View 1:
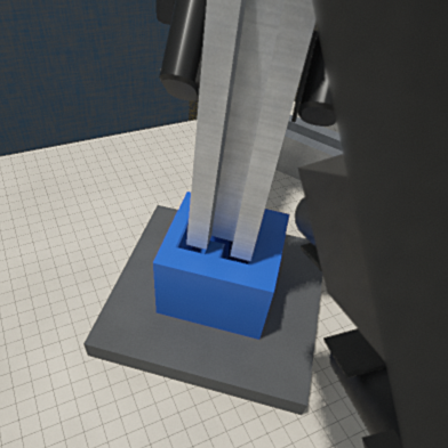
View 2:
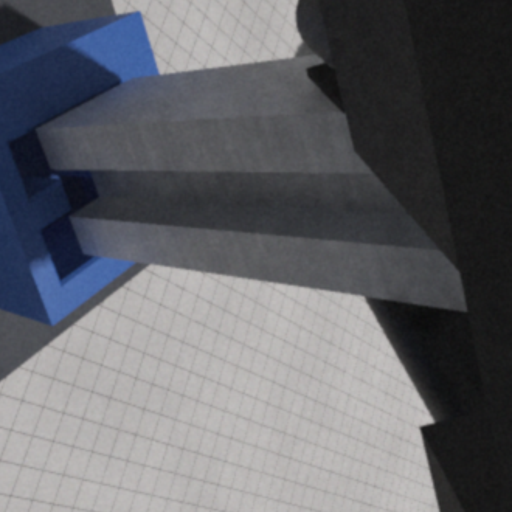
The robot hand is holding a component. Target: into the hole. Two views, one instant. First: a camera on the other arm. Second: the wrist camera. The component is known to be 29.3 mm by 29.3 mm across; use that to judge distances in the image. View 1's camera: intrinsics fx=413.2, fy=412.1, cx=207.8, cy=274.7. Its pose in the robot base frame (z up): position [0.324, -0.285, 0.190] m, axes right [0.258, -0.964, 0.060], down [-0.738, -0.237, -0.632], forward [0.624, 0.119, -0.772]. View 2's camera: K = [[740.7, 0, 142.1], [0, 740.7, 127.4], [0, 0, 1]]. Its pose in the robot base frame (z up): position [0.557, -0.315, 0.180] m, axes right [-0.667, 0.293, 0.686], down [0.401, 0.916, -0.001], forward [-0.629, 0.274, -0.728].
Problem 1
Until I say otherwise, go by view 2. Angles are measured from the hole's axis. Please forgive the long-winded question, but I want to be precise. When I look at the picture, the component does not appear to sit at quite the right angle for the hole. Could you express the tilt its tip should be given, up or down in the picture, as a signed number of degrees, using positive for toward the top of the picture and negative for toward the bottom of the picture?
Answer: +2°
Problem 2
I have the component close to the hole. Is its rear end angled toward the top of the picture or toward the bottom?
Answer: Top
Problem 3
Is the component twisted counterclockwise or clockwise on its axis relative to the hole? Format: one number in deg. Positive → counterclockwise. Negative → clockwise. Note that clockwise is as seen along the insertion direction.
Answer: 0
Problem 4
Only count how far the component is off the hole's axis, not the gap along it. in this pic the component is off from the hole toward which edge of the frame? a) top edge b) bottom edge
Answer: a
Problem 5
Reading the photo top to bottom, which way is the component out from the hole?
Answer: Toward the top
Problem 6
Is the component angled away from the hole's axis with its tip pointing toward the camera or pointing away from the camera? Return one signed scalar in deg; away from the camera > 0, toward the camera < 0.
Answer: 1
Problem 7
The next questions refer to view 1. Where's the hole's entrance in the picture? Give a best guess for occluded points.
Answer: (221,230)
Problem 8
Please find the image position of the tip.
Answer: (226,230)
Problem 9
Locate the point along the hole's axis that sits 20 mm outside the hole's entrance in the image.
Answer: (224,198)
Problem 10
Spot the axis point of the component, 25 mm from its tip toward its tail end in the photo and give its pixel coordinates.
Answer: (233,188)
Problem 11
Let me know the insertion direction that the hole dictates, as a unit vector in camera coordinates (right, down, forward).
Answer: [-0.06, 0.63, 0.77]
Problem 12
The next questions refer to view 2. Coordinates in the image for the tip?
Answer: (108,163)
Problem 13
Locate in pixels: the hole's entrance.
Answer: (92,179)
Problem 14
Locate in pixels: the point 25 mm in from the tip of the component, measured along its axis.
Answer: (189,163)
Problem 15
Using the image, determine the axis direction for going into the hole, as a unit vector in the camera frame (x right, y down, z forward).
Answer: [-0.69, 0.00, 0.73]
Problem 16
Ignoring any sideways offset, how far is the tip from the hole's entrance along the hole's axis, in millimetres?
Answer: 3.7 mm
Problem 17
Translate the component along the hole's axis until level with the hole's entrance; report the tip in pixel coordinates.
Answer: (98,162)
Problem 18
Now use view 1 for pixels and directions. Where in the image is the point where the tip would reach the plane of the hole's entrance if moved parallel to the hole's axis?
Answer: (225,236)
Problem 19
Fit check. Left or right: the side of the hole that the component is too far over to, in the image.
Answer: Right
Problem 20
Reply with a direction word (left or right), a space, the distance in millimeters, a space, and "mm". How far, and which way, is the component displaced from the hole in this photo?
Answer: right 2.3 mm
